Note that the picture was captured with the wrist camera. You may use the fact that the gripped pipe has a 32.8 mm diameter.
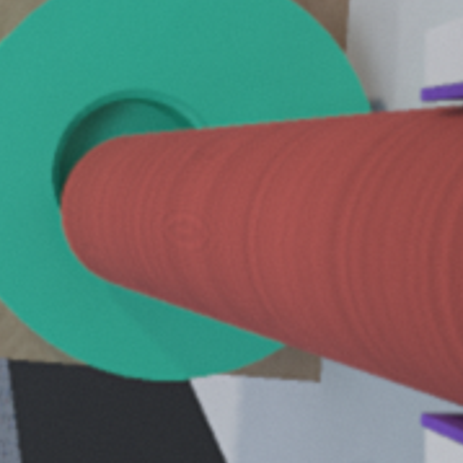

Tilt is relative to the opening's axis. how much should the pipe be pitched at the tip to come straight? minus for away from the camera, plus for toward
-5°
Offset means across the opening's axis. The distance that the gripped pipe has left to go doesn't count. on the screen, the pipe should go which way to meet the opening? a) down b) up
b
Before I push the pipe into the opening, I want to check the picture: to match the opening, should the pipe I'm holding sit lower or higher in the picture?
higher
